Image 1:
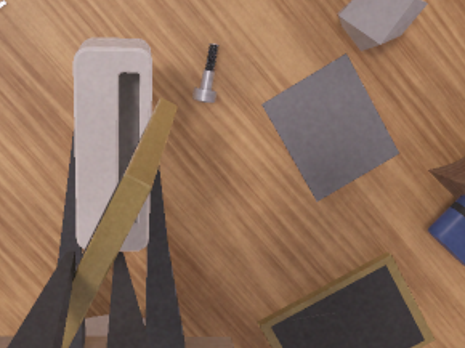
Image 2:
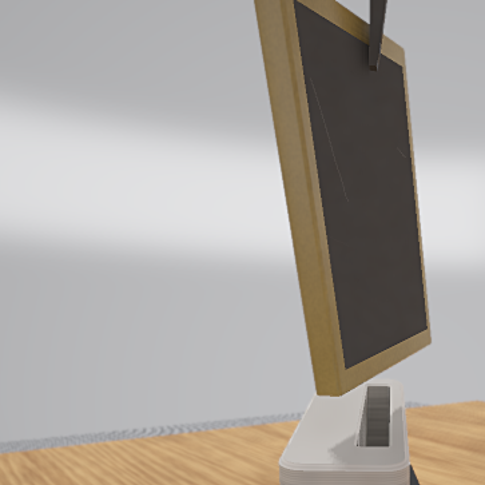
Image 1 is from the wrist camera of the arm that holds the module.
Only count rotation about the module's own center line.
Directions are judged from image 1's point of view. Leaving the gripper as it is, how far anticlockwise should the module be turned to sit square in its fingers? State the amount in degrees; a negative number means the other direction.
25
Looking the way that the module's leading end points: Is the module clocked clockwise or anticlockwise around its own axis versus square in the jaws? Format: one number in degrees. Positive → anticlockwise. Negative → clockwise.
-25
